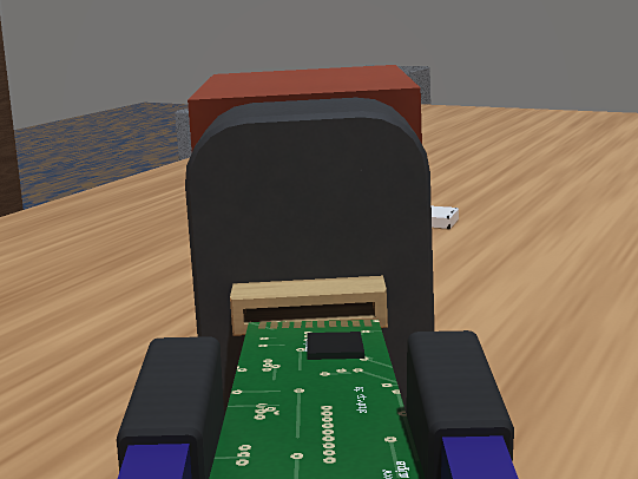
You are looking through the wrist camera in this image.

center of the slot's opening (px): [309, 313]
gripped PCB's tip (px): [313, 325]
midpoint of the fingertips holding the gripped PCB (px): [315, 420]
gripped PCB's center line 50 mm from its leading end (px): [316, 458]
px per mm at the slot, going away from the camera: 5.2
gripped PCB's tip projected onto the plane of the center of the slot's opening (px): [313, 310]
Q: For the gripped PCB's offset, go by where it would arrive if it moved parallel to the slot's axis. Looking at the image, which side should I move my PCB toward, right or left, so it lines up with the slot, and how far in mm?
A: Left, 1 mm
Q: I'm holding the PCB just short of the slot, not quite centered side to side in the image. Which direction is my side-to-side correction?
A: Leftward.
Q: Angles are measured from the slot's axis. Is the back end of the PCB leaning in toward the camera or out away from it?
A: toward
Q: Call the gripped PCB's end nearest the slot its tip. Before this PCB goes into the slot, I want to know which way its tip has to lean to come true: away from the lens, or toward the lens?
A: Toward the lens
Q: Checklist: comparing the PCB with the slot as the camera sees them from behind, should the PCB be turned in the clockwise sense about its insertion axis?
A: No
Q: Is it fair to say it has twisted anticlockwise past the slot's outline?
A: No
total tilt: 7°
